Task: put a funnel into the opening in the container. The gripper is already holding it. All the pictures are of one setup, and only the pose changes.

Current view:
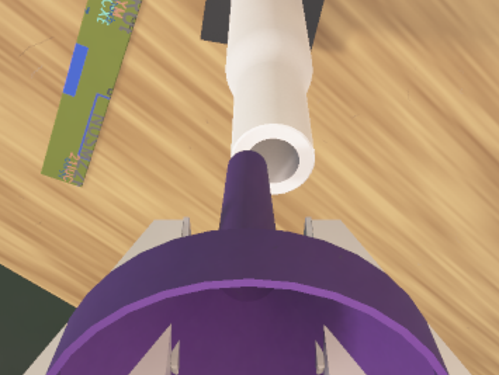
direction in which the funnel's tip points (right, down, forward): [0.00, -0.43, 0.90]

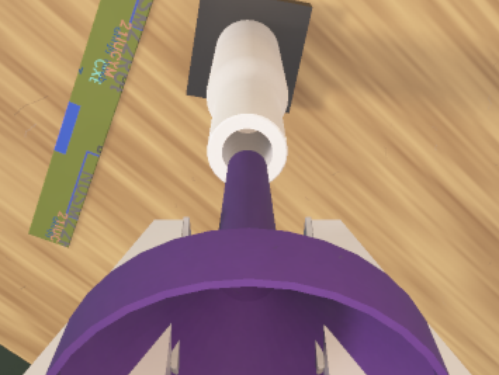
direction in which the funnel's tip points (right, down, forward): [0.00, -0.43, 0.90]

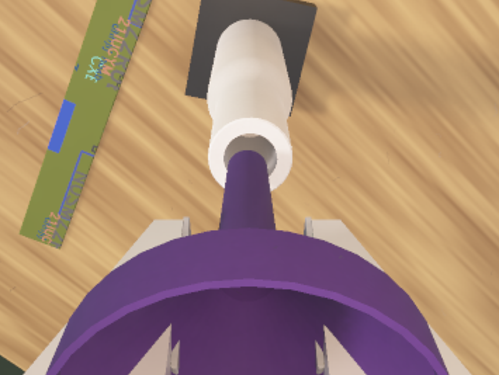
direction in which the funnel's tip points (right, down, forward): [0.00, -0.43, 0.90]

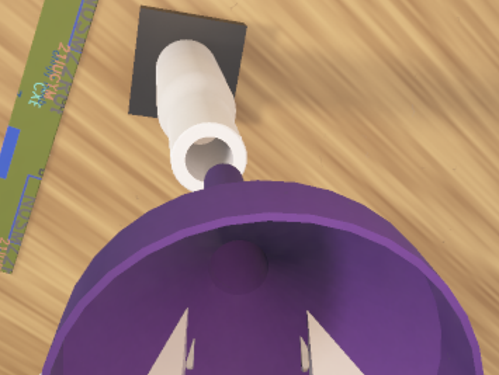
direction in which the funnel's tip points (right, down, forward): [-0.09, -0.34, 0.94]

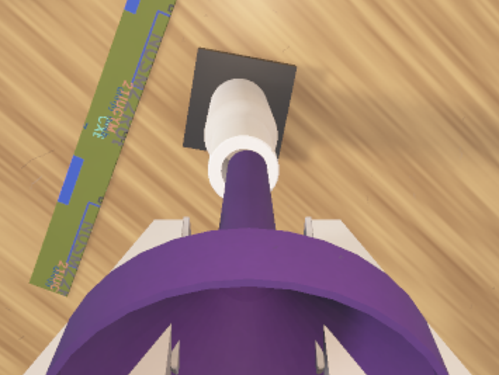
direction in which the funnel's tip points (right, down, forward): [0.00, -0.43, 0.90]

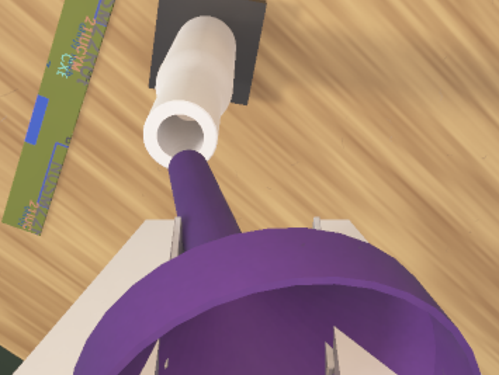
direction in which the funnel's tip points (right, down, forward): [-0.21, -0.43, 0.88]

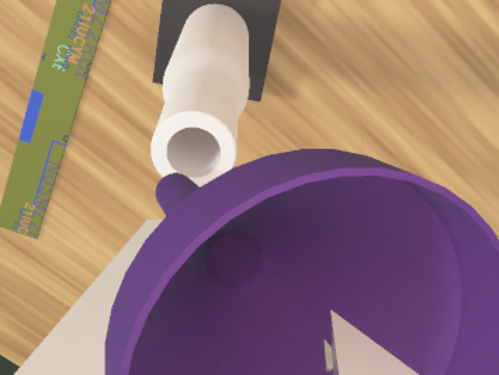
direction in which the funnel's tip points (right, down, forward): [-0.31, -0.26, 0.91]

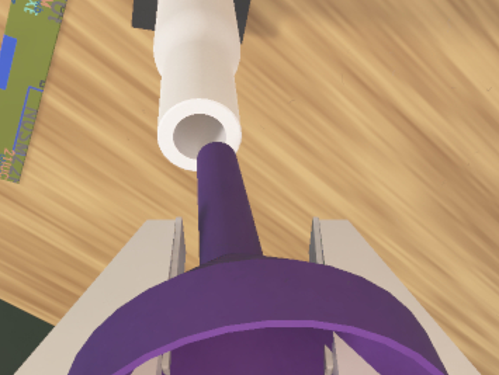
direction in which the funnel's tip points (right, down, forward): [-0.10, -0.49, 0.86]
